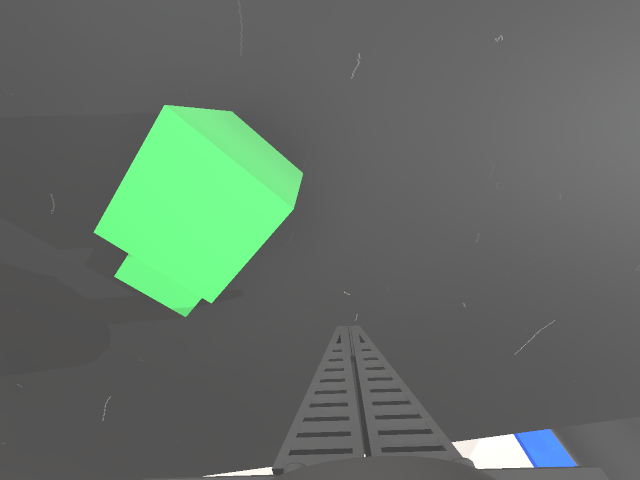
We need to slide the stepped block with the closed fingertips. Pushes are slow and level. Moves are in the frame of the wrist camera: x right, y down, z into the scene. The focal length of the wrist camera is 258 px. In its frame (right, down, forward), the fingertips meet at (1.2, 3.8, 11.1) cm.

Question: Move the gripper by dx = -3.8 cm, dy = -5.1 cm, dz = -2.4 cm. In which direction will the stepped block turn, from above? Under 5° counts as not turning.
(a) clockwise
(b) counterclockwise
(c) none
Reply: b

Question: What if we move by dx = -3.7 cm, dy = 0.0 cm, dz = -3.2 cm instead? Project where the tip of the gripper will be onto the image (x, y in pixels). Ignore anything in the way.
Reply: (237, 364)

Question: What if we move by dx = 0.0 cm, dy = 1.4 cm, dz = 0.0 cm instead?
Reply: (348, 361)

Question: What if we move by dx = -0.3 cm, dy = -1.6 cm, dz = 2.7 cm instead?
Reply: (337, 282)
